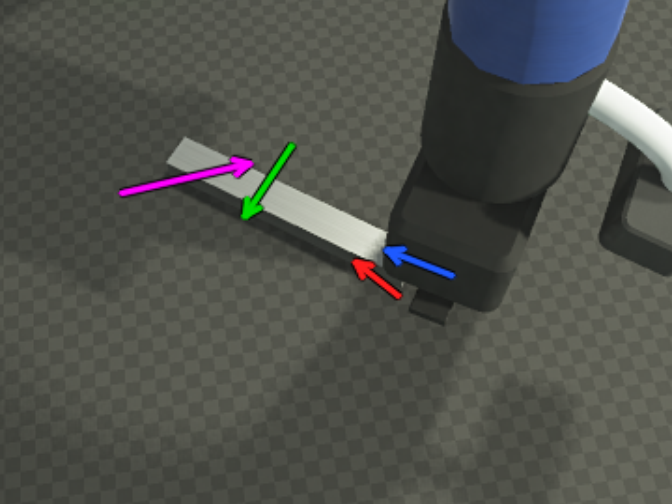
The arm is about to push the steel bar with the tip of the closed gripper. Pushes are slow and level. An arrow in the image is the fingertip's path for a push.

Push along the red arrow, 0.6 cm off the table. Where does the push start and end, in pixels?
From (398, 296) to (355, 262)

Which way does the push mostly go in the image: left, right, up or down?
left

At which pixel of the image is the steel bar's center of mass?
(290, 210)

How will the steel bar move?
It slides along with almost no turn.
